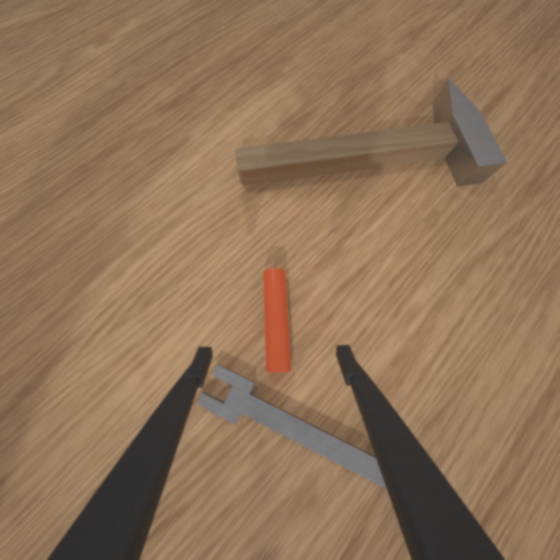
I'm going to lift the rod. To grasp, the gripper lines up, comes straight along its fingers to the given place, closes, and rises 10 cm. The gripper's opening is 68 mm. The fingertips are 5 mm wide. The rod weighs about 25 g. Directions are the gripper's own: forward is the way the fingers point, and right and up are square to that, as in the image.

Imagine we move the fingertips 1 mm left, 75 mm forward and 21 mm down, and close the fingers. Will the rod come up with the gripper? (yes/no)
yes

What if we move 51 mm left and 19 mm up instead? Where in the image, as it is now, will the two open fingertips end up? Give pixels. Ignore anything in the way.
(108, 322) and (240, 320)

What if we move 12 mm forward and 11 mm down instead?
(218, 352) and (329, 351)

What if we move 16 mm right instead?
(241, 351) and (363, 349)

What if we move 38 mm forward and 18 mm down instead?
(226, 338) and (321, 337)

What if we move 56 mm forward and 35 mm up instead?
(225, 258) and (322, 258)

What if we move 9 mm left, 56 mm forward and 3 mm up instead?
(216, 300) and (307, 299)

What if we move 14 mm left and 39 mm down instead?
(195, 404) and (307, 402)

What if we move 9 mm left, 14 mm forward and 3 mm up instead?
(202, 333) and (316, 332)
